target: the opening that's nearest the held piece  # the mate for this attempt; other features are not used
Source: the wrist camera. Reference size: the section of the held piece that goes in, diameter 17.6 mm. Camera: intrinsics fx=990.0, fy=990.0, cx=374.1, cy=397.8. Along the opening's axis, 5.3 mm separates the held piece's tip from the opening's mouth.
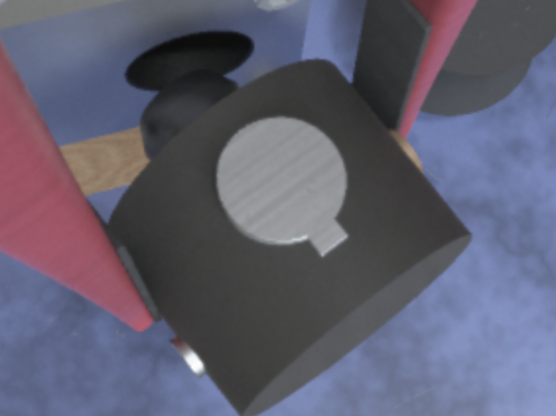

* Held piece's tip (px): (176, 101)
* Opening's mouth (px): (190, 62)
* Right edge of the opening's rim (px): (251, 45)
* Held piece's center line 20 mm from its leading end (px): (259, 205)
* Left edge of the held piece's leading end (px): (139, 128)
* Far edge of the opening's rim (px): (196, 85)
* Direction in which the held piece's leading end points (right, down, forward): [-0.62, -0.78, 0.04]
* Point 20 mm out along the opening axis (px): (229, 189)
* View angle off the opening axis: 69°
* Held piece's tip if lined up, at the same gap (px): (200, 95)
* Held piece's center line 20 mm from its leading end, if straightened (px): (216, 229)
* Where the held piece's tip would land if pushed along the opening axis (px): (166, 68)
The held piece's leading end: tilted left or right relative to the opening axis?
Left
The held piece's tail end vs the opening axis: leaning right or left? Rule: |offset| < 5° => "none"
Right
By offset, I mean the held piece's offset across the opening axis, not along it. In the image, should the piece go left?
No
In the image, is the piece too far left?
Yes
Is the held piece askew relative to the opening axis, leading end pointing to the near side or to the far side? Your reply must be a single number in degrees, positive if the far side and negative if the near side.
3
